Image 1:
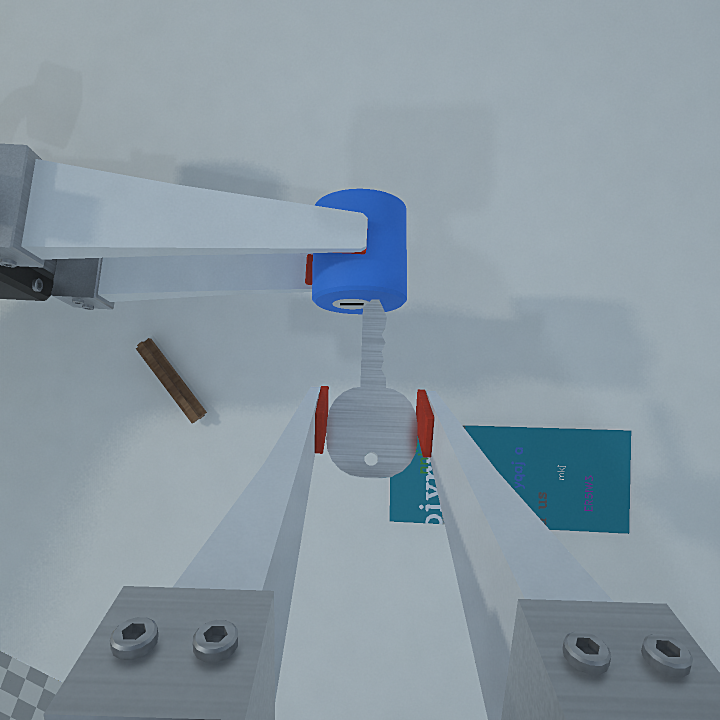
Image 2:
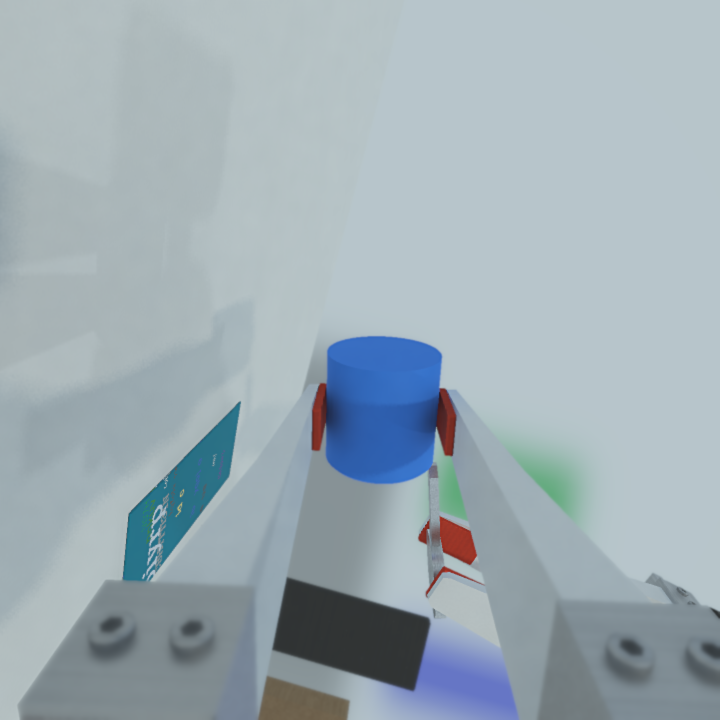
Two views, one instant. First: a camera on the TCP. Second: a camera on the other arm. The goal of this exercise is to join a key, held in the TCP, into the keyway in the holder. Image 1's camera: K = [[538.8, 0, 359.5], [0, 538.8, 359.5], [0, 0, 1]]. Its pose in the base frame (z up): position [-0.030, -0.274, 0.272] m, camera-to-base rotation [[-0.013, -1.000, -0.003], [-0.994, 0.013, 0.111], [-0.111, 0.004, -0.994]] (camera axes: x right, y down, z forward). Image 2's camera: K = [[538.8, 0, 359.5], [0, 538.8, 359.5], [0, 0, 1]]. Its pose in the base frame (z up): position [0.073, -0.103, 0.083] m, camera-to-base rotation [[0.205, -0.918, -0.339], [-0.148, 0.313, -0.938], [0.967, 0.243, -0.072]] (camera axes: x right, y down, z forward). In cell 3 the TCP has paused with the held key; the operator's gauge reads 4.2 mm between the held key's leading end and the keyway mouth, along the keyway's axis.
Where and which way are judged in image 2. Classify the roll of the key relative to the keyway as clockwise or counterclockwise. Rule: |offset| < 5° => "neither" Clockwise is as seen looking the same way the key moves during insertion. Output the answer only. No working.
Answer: neither
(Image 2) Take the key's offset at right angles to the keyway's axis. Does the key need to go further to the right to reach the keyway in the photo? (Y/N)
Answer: N
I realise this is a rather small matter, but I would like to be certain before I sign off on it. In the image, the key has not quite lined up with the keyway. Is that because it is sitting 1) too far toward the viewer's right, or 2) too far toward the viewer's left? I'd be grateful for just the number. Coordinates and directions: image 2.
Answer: 1
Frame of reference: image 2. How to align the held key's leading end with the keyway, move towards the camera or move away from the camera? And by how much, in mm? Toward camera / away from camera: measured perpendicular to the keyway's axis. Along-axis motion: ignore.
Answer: 9 mm towards
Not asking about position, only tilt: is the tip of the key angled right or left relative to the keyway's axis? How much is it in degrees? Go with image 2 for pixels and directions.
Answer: 6° left
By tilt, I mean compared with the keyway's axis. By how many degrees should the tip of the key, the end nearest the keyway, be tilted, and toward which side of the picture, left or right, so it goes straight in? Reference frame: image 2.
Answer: 6° to the right
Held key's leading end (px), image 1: [375, 301]
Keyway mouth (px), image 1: [351, 304]
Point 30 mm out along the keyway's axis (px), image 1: [351, 388]
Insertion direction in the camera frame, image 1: [0.01, -0.99, 0.17]
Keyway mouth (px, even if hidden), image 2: [374, 461]
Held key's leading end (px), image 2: [432, 463]
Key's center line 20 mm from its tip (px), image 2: [434, 517]
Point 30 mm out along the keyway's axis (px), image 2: [370, 543]
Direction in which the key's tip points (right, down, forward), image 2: [-0.07, -0.95, -0.29]
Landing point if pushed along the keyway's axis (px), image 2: [433, 452]
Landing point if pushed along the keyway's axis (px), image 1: [375, 288]
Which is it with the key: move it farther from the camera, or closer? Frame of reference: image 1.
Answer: Move it farther from the camera, 19 mm.
